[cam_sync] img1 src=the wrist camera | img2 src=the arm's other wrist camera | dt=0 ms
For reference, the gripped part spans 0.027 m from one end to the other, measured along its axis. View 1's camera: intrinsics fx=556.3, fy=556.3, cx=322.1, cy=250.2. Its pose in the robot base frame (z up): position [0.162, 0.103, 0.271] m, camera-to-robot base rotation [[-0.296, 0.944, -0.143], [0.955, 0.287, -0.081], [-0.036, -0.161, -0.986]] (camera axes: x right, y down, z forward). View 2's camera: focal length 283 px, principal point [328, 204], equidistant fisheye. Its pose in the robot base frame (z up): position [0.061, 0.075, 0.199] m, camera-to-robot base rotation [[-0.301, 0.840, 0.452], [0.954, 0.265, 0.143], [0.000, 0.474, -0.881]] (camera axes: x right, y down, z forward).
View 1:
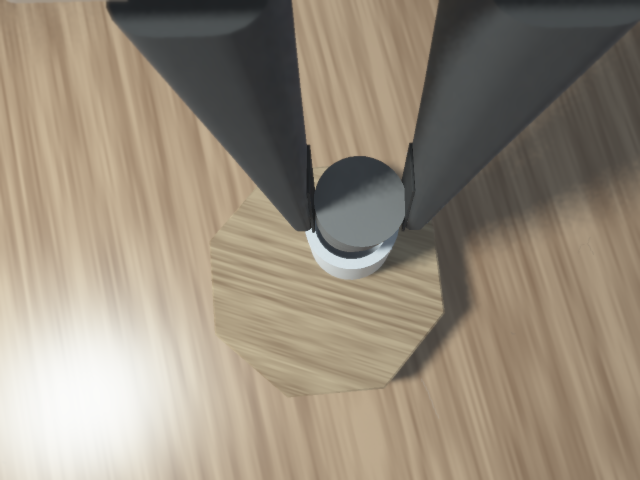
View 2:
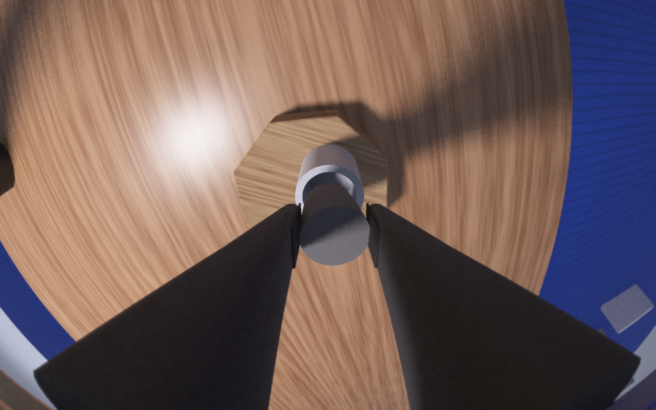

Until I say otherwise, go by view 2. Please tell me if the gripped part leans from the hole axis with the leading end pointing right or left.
Left
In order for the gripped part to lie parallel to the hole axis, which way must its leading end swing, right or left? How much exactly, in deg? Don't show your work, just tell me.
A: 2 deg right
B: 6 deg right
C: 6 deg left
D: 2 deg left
B
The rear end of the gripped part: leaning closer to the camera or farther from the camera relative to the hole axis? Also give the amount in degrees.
0 deg
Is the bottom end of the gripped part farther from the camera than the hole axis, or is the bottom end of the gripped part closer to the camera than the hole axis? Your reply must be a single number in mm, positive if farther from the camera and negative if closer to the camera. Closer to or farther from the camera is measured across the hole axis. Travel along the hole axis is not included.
1
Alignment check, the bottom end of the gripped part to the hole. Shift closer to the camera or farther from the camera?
Closer
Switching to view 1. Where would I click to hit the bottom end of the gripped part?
[350, 219]
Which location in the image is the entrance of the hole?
[351, 222]
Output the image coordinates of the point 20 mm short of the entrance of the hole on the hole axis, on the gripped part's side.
[352, 209]
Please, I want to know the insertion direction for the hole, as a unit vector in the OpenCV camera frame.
[0.04, 0.16, 0.99]
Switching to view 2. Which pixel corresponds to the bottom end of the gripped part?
[328, 205]
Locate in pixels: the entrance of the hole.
[329, 197]
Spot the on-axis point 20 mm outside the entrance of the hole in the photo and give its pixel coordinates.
[329, 218]
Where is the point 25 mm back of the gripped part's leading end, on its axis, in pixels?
[334, 235]
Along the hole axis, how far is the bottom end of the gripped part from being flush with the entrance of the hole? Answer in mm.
7 mm
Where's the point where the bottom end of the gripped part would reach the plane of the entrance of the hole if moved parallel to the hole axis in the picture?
[328, 198]
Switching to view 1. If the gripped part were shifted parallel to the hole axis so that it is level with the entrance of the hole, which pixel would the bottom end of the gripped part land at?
[349, 223]
